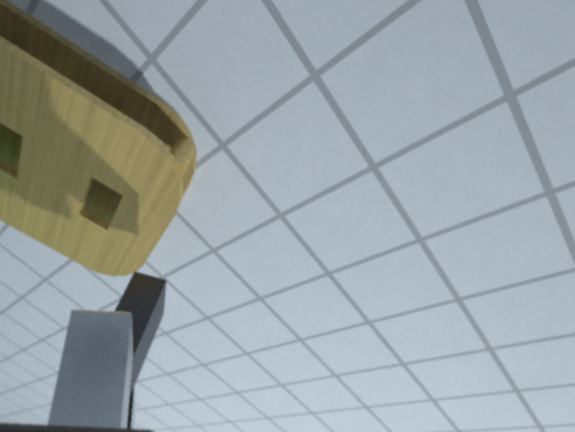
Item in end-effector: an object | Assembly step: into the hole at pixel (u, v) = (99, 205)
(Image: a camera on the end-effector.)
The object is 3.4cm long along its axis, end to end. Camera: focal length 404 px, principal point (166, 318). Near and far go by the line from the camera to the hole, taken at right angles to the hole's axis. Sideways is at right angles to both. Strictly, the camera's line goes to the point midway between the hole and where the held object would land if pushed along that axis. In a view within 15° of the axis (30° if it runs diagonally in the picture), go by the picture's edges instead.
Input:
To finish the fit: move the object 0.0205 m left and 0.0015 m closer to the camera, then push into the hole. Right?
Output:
Not yet. Roll the object 22 degrees clockwise, as seen from its tail end. Then make that move, and slide it straight in.
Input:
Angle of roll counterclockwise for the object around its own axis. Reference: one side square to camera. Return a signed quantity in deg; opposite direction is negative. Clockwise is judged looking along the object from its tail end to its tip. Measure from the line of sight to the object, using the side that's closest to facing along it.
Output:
+14
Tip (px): (149, 293)
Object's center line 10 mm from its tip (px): (135, 326)
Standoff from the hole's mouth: 0.0150 m
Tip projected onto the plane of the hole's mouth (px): (169, 250)
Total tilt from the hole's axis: 2 degrees
